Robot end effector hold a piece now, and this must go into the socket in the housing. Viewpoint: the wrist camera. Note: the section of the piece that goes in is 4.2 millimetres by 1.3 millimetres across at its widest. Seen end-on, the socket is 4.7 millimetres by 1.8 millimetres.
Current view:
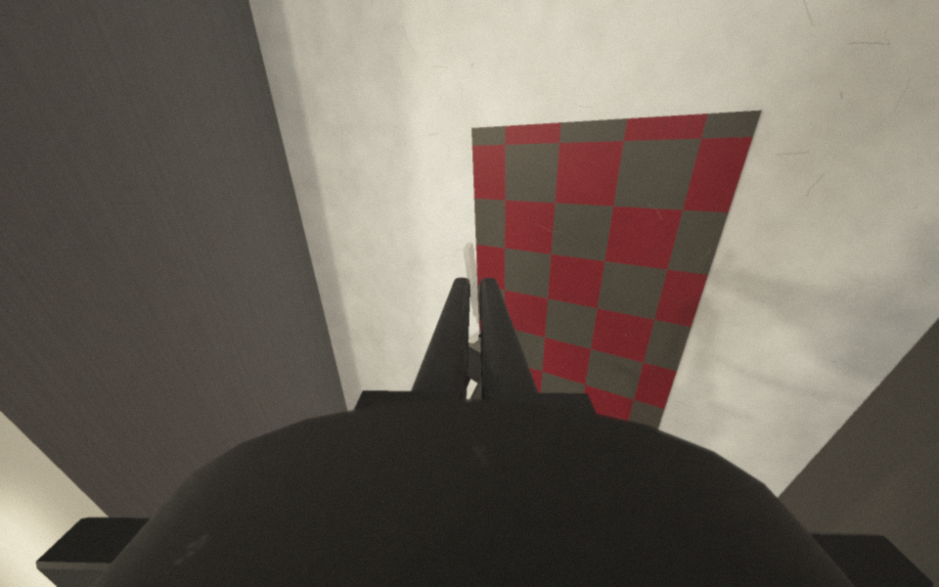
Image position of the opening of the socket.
(482, 334)

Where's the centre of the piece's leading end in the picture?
(478, 320)

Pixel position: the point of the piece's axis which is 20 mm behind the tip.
(472, 280)

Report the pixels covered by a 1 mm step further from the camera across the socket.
1.3

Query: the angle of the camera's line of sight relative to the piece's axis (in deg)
51

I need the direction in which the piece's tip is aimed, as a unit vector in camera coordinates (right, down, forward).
[0.13, 0.82, 0.56]

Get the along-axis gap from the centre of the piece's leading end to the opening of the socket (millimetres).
10.7

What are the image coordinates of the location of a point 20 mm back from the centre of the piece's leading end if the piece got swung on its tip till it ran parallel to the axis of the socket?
(477, 276)

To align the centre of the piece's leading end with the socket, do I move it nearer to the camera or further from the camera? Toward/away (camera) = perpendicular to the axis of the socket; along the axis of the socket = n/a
Further

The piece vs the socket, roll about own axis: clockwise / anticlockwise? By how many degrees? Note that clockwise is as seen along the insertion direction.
Unclear from this view: somewhere between 7° anticlockwise and 51° anticlockwise. A closer look or another angle would help.

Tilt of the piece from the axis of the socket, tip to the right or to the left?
Right

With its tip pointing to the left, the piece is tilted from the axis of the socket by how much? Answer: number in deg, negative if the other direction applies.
-5

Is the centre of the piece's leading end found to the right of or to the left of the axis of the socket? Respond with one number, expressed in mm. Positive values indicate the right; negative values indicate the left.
-1.3

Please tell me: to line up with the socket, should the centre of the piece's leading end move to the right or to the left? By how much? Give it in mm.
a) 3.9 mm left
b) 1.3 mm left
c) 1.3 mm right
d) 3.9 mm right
c

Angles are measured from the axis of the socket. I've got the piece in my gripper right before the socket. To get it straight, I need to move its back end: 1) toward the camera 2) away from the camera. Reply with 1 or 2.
2

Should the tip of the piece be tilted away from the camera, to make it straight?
No
